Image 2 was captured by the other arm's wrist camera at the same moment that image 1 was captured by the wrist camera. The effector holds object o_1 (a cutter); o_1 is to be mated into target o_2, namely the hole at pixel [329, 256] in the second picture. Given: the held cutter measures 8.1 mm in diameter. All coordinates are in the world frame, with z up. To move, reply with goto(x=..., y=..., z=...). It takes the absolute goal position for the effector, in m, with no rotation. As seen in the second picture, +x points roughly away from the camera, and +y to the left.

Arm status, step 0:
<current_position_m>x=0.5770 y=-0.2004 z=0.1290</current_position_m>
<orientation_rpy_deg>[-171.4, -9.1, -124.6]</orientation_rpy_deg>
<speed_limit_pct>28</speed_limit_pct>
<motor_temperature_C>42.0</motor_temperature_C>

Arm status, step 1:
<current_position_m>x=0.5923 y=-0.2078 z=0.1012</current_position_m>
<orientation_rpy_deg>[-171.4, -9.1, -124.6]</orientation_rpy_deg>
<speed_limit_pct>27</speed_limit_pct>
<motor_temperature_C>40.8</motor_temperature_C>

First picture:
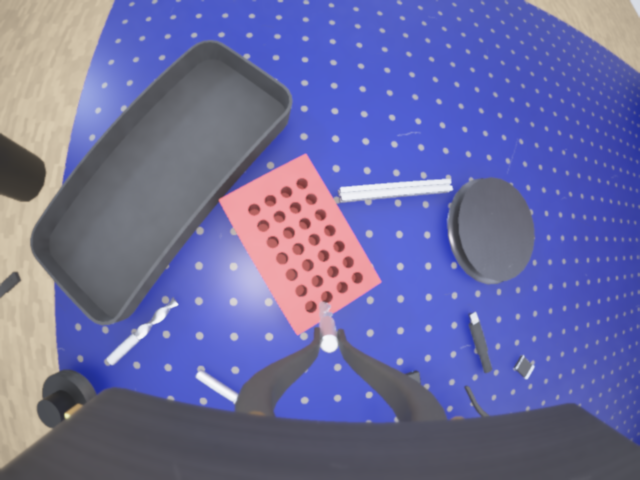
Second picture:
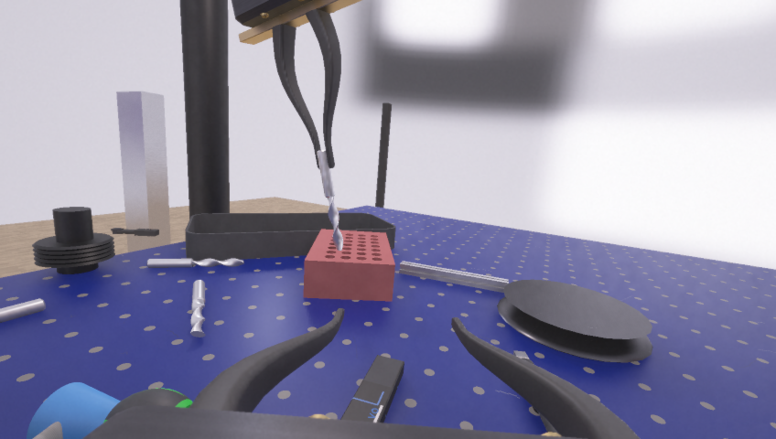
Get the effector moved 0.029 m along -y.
goto(x=0.5923, y=-0.2368, z=0.1012)
